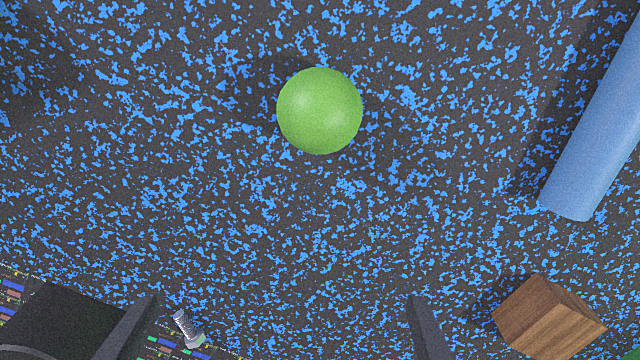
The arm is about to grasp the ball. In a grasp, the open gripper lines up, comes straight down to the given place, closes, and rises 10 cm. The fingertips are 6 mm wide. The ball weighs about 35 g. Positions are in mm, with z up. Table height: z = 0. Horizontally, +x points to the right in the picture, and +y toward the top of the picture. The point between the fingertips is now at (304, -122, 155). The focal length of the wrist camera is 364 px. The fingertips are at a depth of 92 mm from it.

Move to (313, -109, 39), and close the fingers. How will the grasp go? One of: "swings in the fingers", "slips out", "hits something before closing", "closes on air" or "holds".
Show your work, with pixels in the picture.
Open fingertips: (258, 118) and (378, 118)
Their height above the table: 39 mm
Way in: clear.
The fingers overlap it by 9 mm from their tips.
They meet a corner or a slope.
That's too steep for friction to hold.
Answer: slips out
